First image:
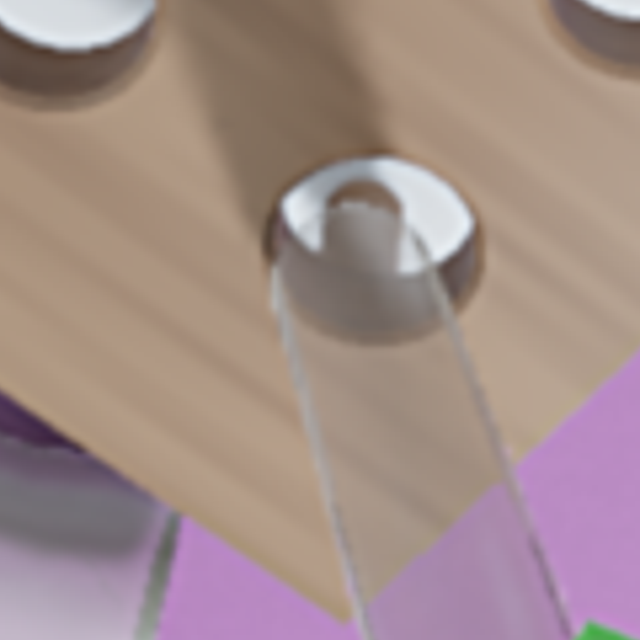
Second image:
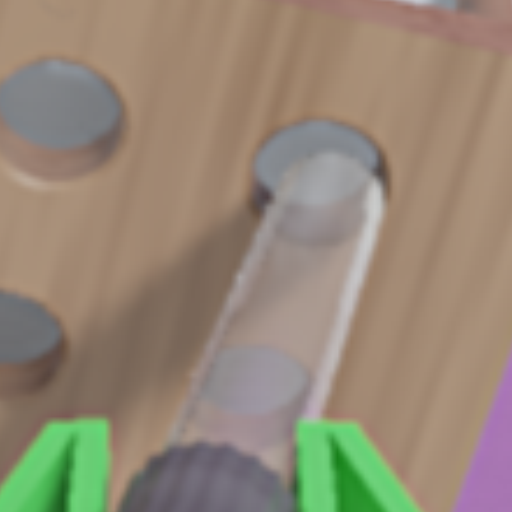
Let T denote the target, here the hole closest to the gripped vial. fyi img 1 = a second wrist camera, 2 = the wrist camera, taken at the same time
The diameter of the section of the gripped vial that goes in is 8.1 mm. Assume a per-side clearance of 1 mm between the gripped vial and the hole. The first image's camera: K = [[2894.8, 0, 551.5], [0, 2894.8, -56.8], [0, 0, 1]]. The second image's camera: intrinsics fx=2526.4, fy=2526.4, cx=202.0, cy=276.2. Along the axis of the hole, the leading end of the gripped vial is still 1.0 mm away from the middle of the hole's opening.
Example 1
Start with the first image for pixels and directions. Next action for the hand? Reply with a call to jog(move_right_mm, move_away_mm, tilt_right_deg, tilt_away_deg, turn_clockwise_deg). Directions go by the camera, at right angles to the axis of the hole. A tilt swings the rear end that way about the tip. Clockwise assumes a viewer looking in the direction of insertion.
jog(1.1, -0.6, -12, 6, 0)
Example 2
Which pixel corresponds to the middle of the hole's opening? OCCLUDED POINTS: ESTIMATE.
(373, 253)
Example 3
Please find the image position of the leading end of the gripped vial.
(349, 272)
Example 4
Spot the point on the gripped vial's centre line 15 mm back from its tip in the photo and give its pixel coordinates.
(400, 427)
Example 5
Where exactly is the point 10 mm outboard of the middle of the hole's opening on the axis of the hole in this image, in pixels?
(361, 368)
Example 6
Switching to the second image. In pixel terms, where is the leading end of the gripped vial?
(330, 199)
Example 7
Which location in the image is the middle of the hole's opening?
(317, 184)
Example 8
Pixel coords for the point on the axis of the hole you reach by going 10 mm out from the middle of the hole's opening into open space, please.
(323, 249)
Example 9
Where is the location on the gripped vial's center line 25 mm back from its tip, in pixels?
(284, 324)
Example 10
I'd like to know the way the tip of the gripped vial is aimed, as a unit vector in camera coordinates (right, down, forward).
[0.17, -0.36, 0.92]
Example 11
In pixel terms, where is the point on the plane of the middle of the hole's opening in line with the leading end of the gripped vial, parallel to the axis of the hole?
(330, 193)
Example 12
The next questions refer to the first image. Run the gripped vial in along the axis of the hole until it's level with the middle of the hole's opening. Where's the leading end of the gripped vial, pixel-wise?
(351, 261)
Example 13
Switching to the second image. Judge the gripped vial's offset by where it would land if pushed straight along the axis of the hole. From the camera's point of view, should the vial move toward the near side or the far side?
Toward the near side.
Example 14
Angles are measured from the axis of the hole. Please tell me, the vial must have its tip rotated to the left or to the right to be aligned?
To the left.
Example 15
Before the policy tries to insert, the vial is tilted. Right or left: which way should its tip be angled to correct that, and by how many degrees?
Left, 8.7 degrees
